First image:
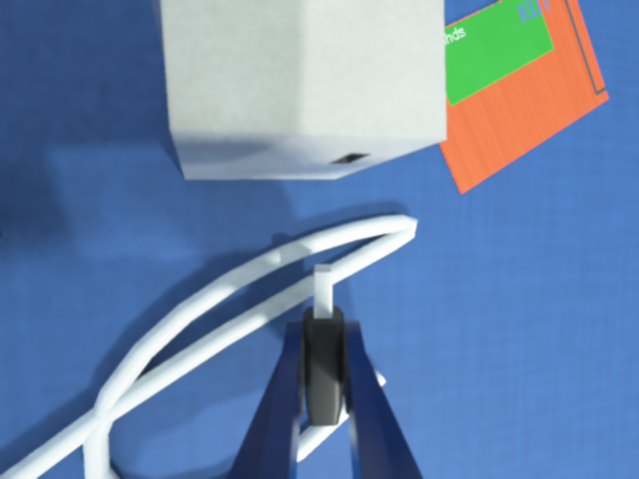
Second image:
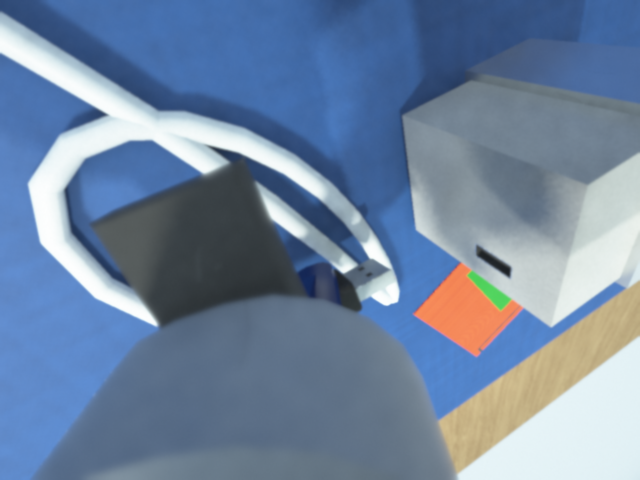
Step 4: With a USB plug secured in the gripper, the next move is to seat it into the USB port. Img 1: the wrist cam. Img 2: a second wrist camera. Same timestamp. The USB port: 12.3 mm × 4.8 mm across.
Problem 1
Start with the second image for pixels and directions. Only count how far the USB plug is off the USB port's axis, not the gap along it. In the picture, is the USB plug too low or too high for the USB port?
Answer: It's too high in the picture.
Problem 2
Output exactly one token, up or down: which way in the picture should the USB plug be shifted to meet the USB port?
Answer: down
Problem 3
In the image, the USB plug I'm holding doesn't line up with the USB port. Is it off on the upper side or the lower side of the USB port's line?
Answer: upper
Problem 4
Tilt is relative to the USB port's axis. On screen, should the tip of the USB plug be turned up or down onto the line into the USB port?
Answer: up
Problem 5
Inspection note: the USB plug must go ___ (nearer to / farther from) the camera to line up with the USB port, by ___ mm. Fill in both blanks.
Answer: Nearer to, 8.6 mm
